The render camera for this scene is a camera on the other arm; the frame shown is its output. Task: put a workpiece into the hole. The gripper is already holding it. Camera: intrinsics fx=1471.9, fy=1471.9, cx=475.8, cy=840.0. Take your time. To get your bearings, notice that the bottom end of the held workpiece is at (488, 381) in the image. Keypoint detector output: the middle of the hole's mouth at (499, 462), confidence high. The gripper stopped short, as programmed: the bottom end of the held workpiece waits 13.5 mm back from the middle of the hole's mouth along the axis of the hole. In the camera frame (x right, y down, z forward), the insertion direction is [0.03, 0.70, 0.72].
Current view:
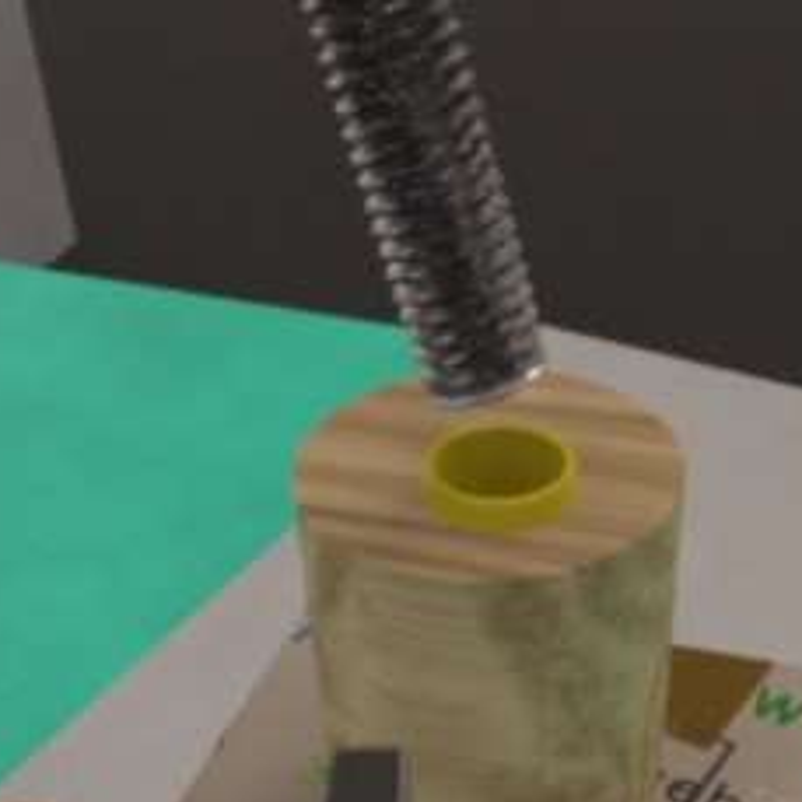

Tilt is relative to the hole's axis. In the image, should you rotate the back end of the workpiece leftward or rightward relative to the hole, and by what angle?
Rightward, 15°
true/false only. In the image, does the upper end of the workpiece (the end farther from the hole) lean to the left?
true
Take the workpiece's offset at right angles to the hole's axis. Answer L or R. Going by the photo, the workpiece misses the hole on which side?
L
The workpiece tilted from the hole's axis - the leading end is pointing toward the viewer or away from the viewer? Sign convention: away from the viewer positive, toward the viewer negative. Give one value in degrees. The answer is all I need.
-8
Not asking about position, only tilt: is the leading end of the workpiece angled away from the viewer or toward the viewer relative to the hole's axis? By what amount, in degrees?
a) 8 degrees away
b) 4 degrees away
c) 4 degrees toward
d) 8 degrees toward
d
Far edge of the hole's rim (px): (499, 427)
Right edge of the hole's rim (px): (566, 460)
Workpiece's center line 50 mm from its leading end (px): (384, 23)
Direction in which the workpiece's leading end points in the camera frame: [0.28, 0.76, 0.59]
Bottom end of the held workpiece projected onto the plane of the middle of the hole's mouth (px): (489, 459)
